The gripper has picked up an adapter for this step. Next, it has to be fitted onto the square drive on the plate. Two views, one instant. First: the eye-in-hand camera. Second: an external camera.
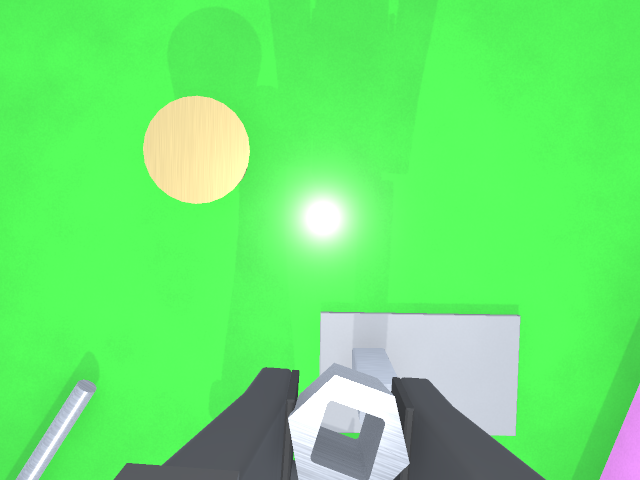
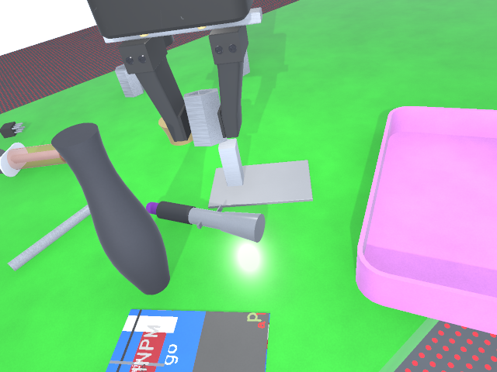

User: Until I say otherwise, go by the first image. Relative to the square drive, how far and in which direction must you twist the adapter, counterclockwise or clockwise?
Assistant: Twist it 18° counterclockwise.

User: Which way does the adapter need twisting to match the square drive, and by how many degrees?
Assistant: Counterclockwise, 18°

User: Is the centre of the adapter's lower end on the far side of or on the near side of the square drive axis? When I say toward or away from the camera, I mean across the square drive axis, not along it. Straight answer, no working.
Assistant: near side

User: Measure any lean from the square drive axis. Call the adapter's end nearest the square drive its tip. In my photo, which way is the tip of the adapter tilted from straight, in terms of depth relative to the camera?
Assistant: Away from the camera

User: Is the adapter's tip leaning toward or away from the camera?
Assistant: It's leaning away from the camera.
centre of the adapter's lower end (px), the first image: x=343, y=409
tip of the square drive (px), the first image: x=380, y=404
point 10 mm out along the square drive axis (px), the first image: x=385, y=420
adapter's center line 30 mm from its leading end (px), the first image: x=347, y=434
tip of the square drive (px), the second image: x=227, y=143
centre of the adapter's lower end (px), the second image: x=210, y=141
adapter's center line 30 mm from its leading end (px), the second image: x=202, y=100
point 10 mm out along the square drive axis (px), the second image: x=224, y=132
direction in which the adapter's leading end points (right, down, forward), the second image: [0.16, 0.90, 0.41]
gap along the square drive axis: 4 mm
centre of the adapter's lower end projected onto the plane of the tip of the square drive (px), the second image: x=212, y=145
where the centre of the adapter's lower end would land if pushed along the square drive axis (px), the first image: x=342, y=403

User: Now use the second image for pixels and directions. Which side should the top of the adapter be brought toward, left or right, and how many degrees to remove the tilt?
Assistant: Left, 2°

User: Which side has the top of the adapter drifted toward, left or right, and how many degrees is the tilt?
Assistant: Right, 2°
